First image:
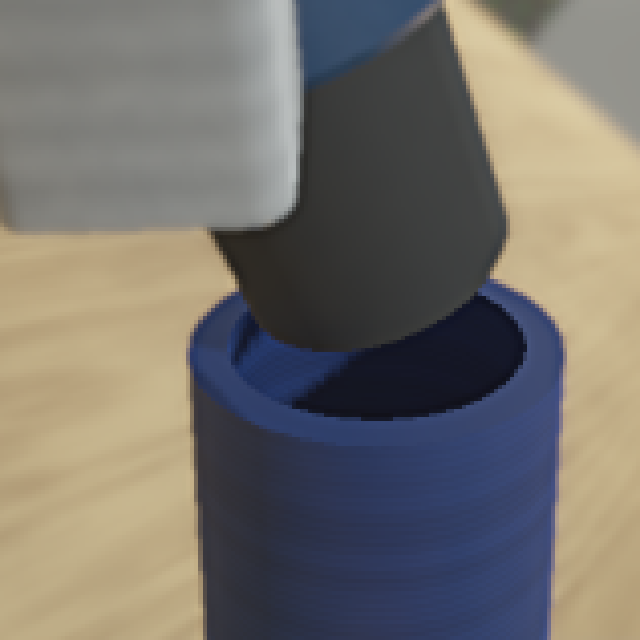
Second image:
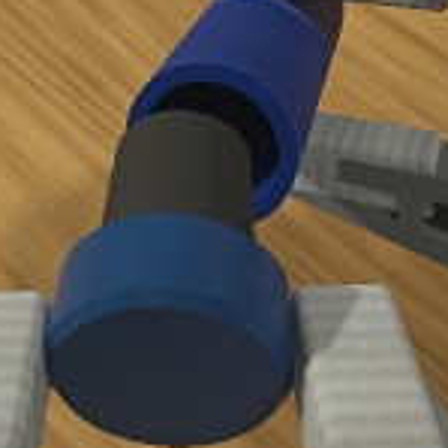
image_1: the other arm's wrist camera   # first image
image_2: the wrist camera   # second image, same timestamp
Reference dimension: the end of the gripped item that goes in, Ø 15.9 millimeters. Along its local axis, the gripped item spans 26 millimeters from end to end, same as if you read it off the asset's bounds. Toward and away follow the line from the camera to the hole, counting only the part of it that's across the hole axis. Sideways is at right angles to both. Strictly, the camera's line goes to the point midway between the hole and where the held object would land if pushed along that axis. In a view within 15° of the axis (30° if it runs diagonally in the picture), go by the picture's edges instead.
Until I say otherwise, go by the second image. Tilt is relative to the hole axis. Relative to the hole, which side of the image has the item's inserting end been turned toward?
Left

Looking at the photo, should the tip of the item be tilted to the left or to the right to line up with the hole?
To the right.

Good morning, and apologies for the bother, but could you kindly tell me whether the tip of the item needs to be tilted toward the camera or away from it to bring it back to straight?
Away

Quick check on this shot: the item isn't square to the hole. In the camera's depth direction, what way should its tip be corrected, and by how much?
Away from the camera, 12°
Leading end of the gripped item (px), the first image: (377, 254)
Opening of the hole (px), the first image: (376, 338)
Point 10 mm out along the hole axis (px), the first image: (376, 166)
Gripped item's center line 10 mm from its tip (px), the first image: (314, 104)
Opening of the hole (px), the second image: (209, 148)
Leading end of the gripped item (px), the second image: (182, 161)
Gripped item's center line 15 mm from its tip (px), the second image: (174, 277)
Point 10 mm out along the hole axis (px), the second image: (186, 190)
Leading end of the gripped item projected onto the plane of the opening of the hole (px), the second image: (192, 145)
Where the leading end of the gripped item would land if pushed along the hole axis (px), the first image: (377, 320)
